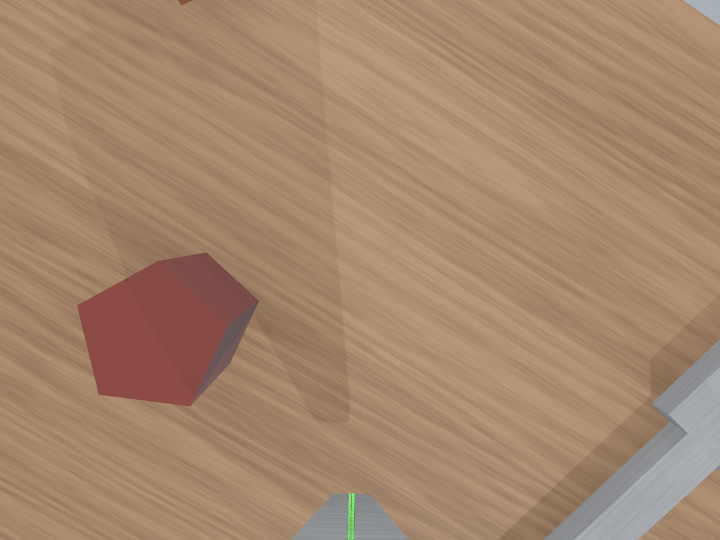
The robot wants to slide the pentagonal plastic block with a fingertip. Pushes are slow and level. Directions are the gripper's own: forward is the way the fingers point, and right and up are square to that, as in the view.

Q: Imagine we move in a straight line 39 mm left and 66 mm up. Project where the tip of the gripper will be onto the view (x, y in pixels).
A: (225, 287)

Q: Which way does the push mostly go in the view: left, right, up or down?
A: up

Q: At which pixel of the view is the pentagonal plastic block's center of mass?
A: (178, 323)

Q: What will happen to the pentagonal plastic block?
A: It slides, and turns counterclockwise by about 25° (seen from above).

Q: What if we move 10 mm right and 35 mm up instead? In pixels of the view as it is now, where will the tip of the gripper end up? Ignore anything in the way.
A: (386, 390)
